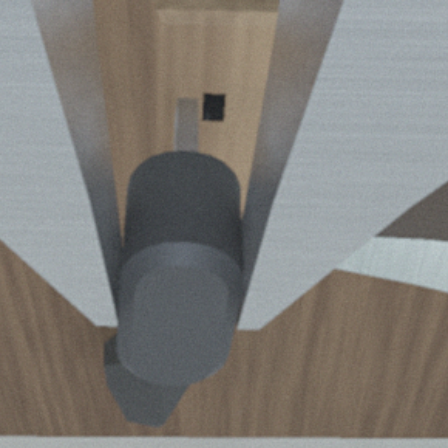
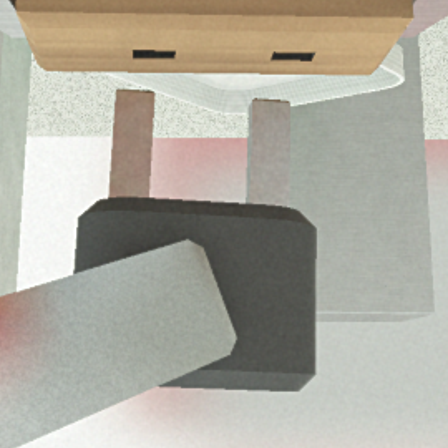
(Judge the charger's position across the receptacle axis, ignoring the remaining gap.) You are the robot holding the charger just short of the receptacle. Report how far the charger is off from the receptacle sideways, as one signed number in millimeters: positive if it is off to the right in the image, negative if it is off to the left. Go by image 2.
-3.4 mm
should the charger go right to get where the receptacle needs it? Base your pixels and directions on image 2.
yes
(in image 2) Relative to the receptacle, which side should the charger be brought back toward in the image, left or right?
Right
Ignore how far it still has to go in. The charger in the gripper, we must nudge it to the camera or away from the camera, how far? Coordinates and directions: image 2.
To the camera, 6.0 mm.
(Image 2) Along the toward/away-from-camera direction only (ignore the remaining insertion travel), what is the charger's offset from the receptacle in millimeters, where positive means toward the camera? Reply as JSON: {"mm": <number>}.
{"mm": -6.0}
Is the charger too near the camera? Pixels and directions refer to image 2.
No
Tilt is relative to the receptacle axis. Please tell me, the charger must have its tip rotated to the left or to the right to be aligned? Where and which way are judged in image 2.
To the left.
